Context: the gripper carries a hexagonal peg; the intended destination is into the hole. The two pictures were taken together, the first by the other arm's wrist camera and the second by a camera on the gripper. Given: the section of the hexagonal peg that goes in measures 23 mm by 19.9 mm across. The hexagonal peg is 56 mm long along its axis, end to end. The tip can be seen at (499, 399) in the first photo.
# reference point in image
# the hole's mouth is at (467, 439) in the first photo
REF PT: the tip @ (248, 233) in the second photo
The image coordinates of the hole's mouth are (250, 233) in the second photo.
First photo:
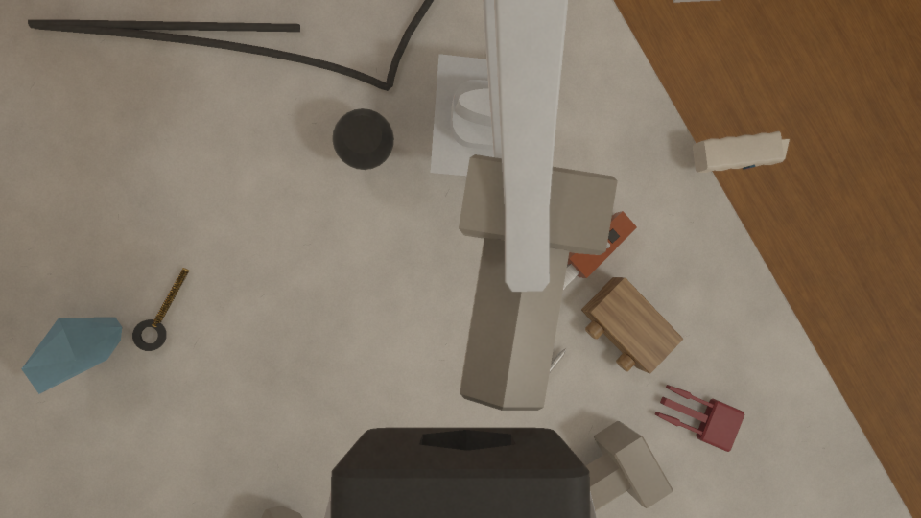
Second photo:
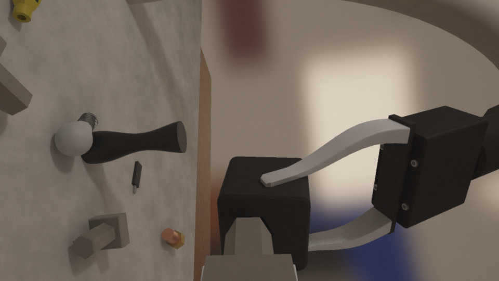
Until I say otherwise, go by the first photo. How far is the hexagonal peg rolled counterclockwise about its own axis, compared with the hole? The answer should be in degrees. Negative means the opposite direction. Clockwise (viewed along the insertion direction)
-1

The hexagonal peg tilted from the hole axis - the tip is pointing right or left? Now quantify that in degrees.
9° left

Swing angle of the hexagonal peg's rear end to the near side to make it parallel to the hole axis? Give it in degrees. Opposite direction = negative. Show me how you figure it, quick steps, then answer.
If it were straight, the hexagonal peg would be seen about 83° from end-on
It's seen about 76° from end-on
Its rear end leans 83 - 76 = 7° to the near side, so its tip points to the far side
=> -7

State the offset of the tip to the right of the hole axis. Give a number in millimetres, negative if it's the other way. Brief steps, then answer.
Tip at (499, 399), hole at (467, 439)
Gap along the axis ≈ 9.5 mm
Pushed straight in, it lands at (500, 439)
Its miss has a component of 32.9 px right
Scale that way ≈ 4.12 px/mm
Offset = 32.9 / 4.12 = 8.0 mm
=> 8.0

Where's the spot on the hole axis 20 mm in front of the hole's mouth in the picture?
(467, 356)

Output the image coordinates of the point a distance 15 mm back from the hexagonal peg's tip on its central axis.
(509, 338)

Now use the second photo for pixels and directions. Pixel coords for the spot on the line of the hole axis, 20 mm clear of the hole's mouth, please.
(246, 261)

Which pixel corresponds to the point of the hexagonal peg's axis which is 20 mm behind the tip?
(248, 258)

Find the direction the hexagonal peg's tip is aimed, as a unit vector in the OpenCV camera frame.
[-0.01, -0.29, 0.96]

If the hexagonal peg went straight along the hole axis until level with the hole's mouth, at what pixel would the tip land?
(250, 221)

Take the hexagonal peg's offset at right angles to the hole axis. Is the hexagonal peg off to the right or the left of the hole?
It's off to the left.

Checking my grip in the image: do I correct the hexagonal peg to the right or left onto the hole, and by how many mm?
Right, 1.1 mm

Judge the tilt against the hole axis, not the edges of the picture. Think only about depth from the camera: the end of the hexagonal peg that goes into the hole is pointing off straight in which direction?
Away from the camera
